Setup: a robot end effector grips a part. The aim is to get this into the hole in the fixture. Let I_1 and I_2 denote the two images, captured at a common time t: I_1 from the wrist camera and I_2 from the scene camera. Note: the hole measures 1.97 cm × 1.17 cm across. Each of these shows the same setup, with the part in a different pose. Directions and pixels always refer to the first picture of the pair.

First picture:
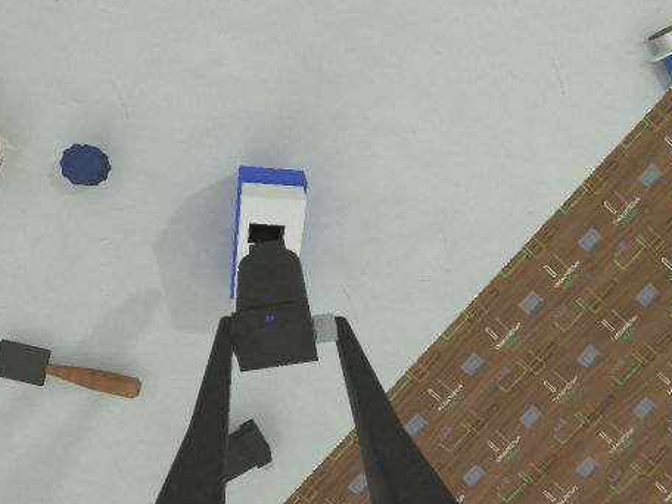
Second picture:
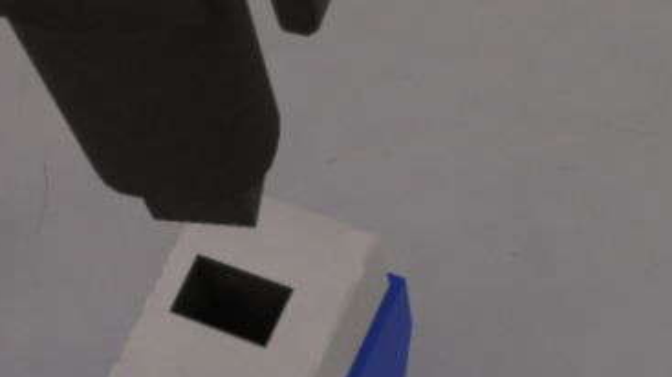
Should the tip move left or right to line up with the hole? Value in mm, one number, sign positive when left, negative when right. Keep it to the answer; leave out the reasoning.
0.6
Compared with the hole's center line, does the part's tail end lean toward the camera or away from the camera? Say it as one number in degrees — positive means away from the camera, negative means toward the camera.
0
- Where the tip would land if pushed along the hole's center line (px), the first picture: (266, 225)

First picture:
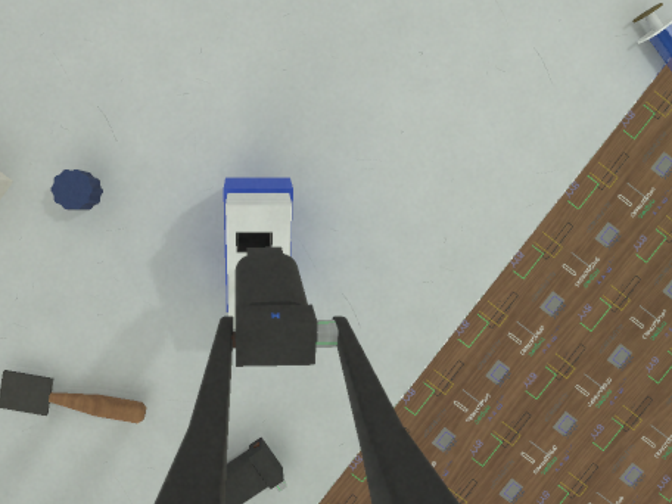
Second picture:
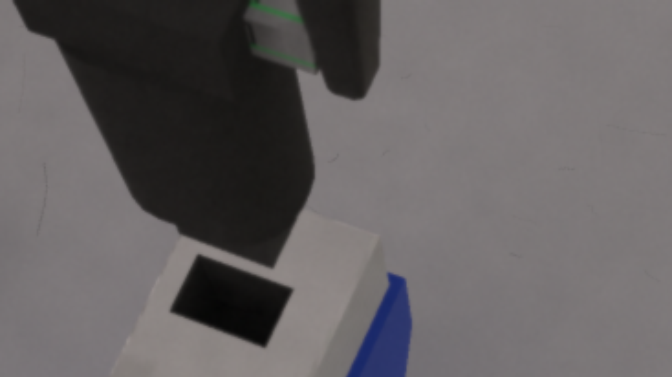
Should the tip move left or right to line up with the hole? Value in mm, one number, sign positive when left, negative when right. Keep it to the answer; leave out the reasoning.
5.3
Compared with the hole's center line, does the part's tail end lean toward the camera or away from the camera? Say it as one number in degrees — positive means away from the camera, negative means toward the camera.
0
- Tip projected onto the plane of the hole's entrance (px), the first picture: (263, 235)

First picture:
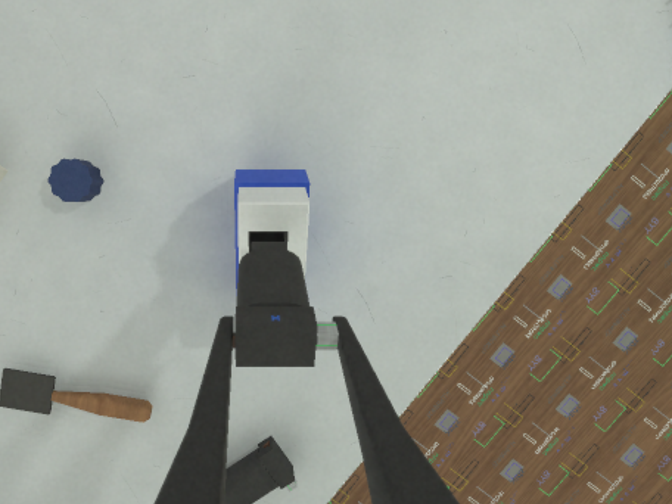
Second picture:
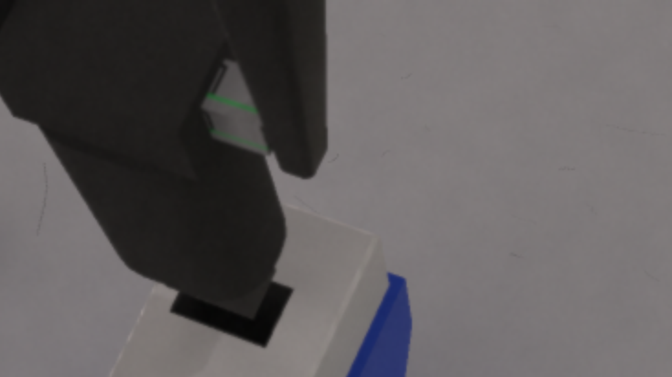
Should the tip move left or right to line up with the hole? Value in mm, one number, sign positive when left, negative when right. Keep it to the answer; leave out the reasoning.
0.0
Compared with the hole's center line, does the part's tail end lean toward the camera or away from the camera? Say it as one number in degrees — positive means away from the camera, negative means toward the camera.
0
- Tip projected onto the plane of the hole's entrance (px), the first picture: (268, 242)

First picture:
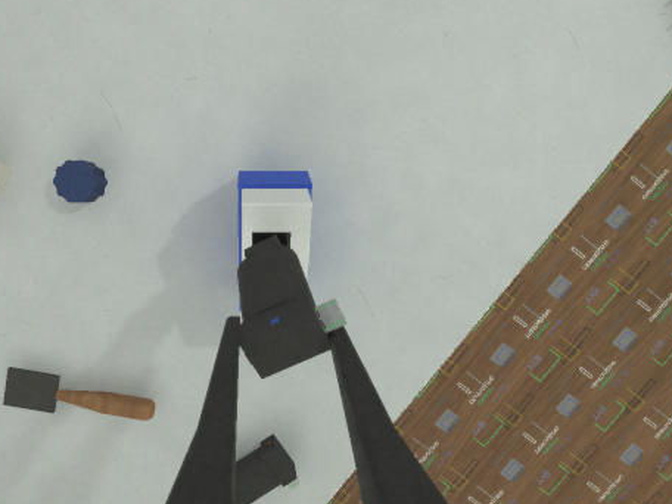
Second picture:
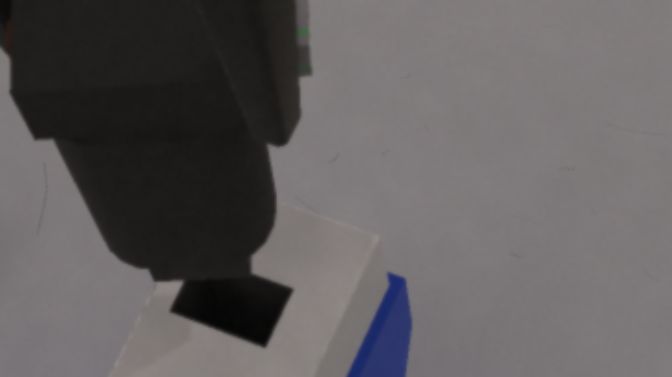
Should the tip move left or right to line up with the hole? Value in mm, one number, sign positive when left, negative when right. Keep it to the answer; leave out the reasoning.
-4.2
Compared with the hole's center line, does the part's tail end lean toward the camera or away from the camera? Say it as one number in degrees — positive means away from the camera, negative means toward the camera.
1
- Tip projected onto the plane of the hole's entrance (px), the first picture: (263, 238)

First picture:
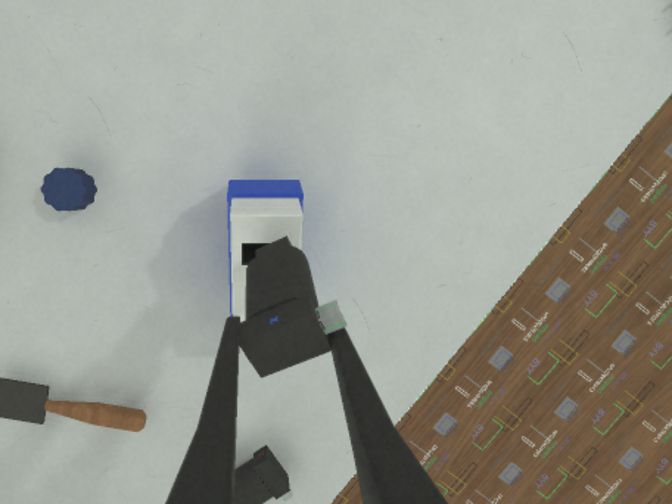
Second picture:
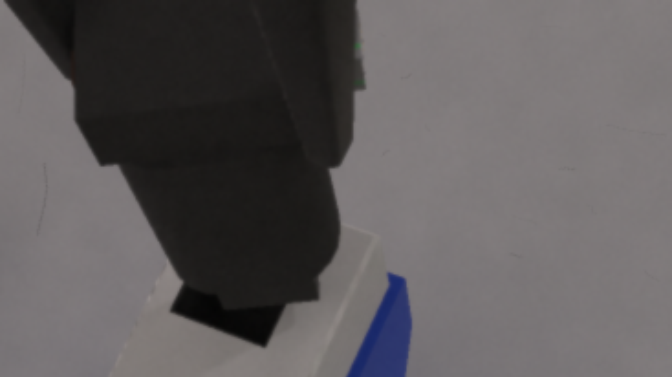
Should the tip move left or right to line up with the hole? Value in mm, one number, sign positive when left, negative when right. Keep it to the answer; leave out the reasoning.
7.6
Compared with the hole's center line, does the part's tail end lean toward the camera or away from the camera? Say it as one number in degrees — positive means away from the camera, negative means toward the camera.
0
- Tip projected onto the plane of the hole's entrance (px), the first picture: (274, 246)
